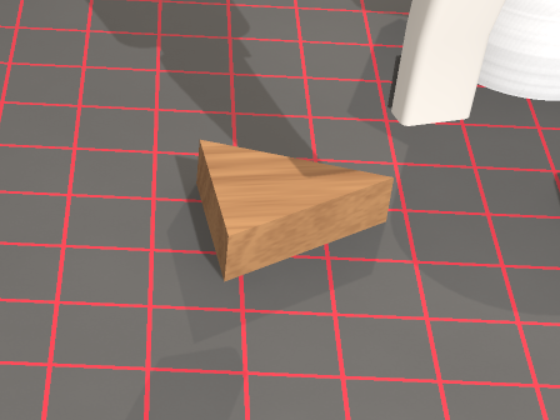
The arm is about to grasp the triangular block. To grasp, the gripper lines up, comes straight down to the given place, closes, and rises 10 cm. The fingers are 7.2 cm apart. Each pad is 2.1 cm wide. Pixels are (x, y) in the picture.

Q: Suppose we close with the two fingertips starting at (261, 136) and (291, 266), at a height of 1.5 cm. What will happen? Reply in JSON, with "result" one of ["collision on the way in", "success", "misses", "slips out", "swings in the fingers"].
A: {"result": "success"}
